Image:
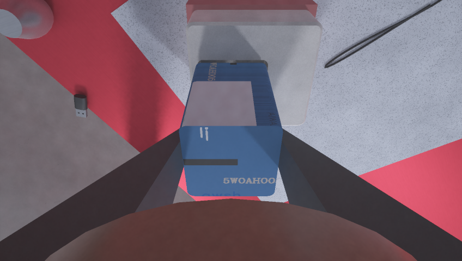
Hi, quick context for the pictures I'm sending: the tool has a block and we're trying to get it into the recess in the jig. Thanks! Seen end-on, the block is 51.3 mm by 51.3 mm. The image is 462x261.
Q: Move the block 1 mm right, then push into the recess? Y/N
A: Yes. It's already straight, so go ahead.
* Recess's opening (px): [232, 91]
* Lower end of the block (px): [231, 94]
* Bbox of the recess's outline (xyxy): [196, 59, 268, 119]
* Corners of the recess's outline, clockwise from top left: [196, 59], [268, 59], [263, 119], [201, 119]
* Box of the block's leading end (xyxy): [195, 62, 266, 122]
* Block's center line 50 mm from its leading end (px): [231, 133]
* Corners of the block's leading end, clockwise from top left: [195, 62], [266, 62], [262, 122], [199, 122]
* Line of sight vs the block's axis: 29 degrees
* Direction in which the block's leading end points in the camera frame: [0.00, -0.59, 0.81]
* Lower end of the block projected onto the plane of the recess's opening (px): [231, 91]
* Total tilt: 0 degrees
